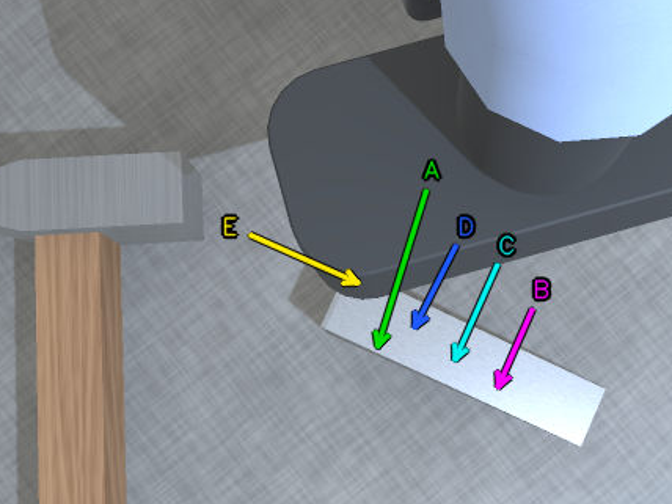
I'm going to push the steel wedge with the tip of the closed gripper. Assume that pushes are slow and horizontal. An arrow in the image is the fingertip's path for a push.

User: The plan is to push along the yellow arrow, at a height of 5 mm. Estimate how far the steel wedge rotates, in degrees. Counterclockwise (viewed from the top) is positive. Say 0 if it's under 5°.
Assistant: 0
